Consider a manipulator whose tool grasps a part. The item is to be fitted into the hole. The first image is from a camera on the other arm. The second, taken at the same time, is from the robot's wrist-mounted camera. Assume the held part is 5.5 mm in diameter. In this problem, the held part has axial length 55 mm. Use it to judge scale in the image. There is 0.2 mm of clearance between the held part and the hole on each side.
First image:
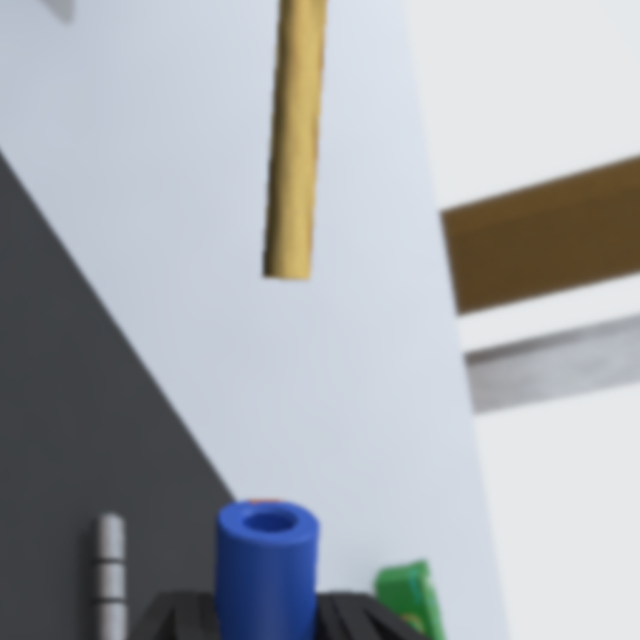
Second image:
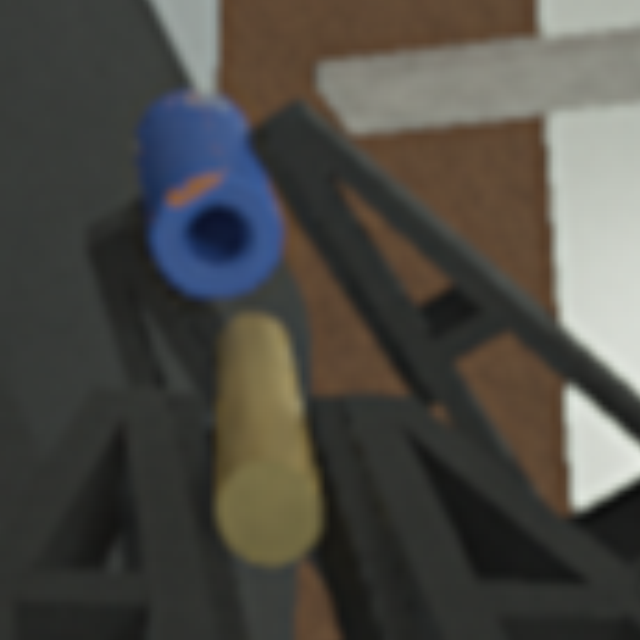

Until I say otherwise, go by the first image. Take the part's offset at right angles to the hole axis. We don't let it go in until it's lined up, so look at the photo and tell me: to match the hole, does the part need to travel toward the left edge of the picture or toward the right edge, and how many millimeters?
Toward the left edge, 0.8 mm

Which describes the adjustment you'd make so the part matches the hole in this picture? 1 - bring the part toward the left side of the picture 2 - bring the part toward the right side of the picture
1

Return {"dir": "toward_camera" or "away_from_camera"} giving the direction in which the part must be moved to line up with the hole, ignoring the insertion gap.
{"dir": "toward_camera"}

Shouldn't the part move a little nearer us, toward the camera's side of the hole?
Yes

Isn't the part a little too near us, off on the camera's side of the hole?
No

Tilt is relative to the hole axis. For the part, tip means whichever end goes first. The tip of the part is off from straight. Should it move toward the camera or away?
away

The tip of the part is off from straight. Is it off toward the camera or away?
toward

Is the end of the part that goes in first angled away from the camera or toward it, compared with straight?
toward
